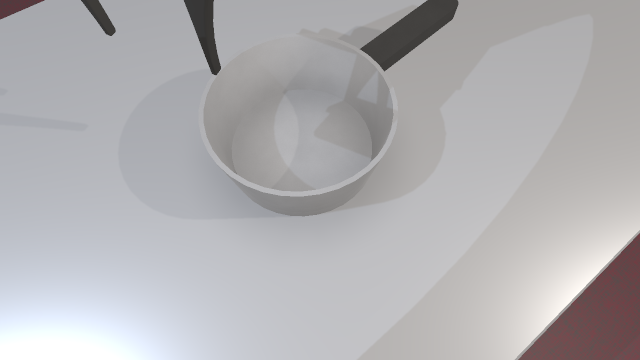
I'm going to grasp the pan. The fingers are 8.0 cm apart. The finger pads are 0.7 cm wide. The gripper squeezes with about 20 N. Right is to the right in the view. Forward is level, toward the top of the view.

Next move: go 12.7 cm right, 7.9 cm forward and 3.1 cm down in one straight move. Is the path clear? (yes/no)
yes
